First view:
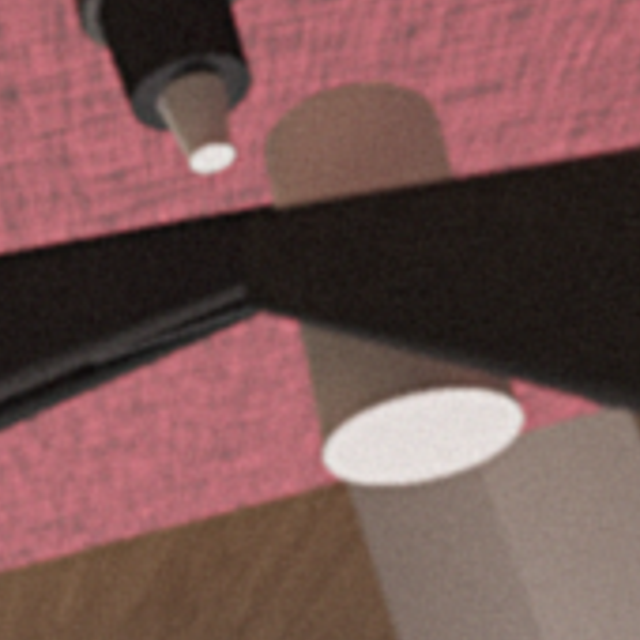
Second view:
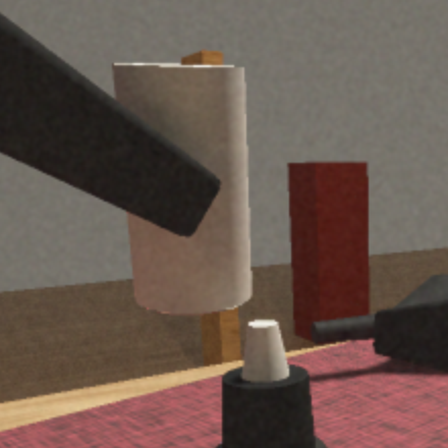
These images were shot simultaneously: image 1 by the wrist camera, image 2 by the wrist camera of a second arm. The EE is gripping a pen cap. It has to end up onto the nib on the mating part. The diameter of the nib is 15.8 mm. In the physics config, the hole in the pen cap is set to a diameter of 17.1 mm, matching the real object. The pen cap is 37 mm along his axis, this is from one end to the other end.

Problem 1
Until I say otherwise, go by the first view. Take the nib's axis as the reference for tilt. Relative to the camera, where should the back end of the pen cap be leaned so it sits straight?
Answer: Away from the camera

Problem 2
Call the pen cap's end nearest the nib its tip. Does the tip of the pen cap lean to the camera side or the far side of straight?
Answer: It leans to the far side, by 5°.

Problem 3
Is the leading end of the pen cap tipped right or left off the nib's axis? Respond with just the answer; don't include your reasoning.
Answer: Right

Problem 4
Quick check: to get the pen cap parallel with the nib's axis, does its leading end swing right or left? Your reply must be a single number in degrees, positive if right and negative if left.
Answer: -6
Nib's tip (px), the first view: (212, 158)
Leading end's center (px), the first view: (350, 136)
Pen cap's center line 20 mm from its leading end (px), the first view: (388, 292)
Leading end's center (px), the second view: (194, 296)
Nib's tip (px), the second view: (263, 323)
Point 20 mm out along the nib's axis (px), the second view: (256, 197)
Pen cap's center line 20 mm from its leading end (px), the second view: (186, 178)
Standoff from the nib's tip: 3.1 mm
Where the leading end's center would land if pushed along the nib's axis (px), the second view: (195, 314)
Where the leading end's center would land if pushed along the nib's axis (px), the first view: (342, 113)

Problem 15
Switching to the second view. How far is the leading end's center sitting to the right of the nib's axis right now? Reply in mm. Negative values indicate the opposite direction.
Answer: -10.9

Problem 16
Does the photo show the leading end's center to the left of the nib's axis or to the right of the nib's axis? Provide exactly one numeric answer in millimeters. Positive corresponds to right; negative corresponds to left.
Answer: -10.9
